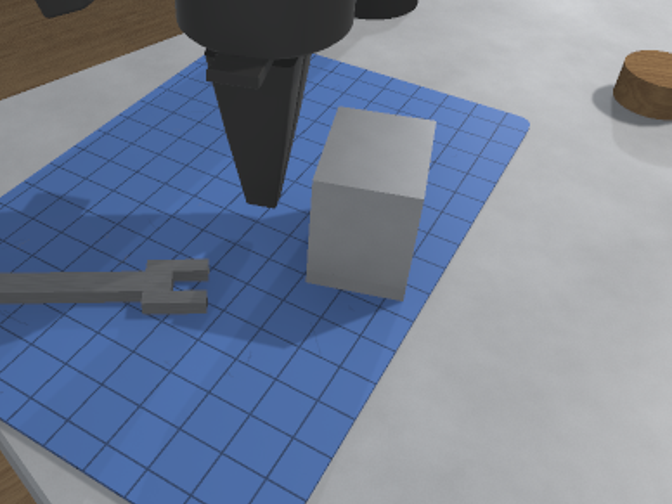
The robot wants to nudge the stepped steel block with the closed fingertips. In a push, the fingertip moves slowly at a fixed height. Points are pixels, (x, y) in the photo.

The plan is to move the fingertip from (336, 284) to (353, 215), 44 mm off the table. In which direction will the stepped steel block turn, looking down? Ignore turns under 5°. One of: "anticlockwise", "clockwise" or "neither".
neither
